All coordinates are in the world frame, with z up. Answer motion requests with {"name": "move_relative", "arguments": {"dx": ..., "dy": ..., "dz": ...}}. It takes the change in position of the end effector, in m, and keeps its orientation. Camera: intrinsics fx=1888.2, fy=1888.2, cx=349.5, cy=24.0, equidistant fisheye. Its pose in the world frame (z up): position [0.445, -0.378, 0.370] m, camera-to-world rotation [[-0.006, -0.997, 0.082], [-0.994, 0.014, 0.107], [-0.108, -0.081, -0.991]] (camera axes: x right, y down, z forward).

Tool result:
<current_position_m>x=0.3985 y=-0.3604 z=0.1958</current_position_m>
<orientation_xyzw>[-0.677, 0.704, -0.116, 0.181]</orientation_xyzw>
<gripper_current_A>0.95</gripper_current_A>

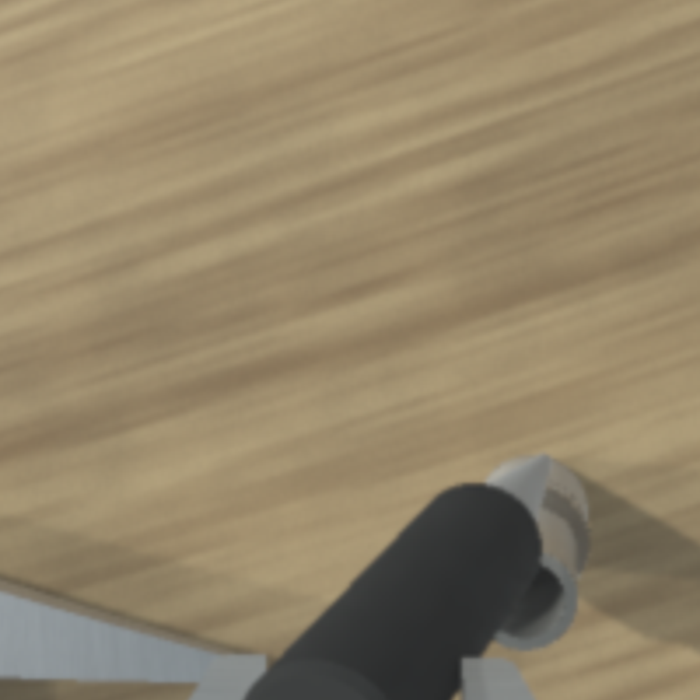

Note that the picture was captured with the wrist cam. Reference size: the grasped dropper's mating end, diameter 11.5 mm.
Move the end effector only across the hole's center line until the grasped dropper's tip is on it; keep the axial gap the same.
{"name": "move_relative", "arguments": {"dx": -0.0271, "dy": 0.0030, "dz": 0.0000}}
